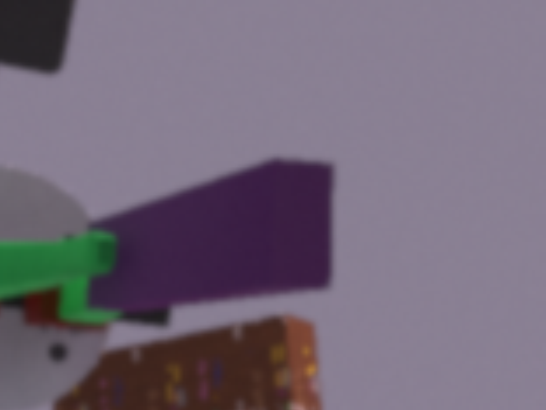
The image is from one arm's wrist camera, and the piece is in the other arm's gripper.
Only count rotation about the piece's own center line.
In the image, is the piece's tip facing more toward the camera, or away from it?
Toward

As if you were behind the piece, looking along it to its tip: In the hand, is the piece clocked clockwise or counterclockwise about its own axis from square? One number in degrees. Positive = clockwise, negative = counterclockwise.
+5
